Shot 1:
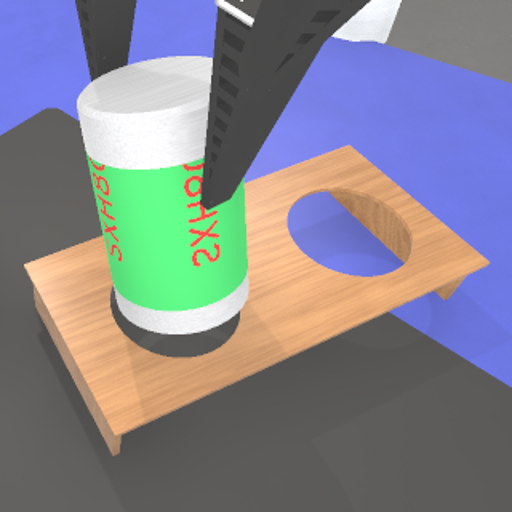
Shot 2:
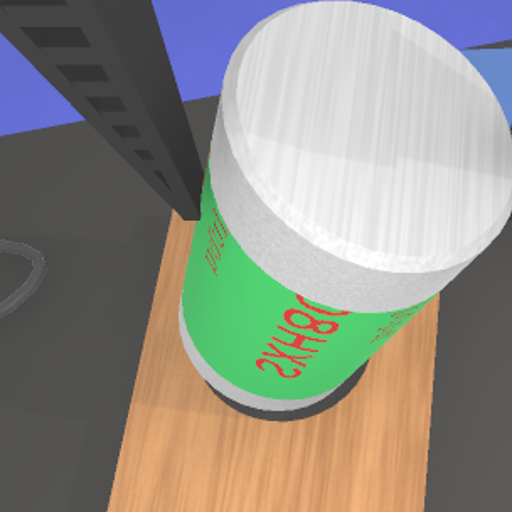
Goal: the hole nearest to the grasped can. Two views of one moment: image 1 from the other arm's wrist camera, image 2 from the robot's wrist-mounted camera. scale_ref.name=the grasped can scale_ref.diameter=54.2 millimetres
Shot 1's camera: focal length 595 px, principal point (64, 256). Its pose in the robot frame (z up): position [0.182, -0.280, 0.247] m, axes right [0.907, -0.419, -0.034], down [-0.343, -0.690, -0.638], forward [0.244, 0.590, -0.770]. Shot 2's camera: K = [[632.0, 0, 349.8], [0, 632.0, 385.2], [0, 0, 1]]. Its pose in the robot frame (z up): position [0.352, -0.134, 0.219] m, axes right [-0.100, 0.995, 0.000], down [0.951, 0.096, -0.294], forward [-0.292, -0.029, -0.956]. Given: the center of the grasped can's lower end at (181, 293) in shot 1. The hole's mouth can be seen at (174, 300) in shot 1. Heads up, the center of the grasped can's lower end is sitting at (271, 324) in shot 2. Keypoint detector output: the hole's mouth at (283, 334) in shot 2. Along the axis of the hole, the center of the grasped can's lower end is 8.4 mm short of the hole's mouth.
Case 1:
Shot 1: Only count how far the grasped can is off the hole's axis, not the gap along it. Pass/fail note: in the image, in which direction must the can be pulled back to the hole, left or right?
Left
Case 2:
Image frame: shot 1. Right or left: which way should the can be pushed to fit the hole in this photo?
It should be pushed to the left.
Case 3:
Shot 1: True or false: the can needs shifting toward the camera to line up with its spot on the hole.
False
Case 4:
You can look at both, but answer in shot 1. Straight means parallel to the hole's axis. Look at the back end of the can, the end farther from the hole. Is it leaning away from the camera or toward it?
Away
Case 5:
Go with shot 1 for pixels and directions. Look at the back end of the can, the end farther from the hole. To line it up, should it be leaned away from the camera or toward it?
Toward it
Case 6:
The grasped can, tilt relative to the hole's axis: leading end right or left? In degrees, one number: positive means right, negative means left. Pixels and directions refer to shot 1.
14
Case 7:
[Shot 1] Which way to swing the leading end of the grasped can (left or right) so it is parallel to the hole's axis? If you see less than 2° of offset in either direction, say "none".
left
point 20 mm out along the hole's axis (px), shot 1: (180, 272)
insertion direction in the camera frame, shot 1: [0.03, 0.64, 0.77]
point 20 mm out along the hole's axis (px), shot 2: (276, 307)
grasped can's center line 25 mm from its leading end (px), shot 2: (291, 289)
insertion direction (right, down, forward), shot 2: [0.00, 0.29, 0.96]
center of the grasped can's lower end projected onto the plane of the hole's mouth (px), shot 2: (274, 335)
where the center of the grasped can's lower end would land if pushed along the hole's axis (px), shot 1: (179, 304)
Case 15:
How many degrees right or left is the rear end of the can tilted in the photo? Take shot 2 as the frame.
18° right.
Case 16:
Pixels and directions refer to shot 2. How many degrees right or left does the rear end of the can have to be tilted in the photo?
18° left.
